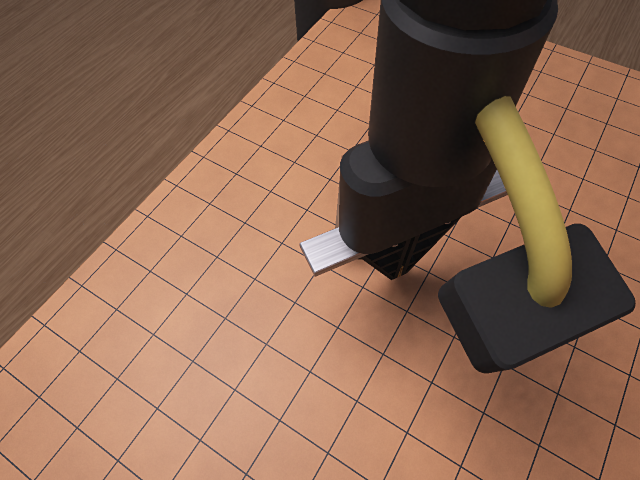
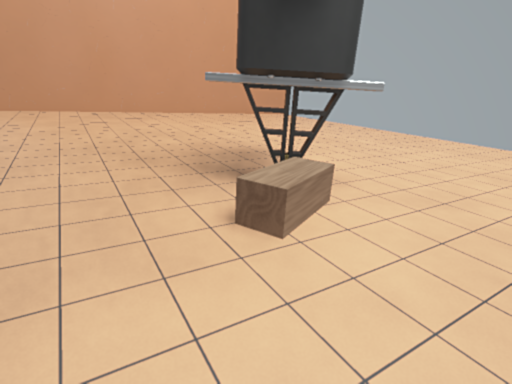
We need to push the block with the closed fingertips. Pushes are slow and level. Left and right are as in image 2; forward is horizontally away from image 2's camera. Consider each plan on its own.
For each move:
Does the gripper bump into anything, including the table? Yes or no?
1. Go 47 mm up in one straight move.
No
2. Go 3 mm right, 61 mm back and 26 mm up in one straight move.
Yes
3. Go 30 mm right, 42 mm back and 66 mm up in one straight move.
No
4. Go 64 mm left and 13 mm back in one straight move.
No
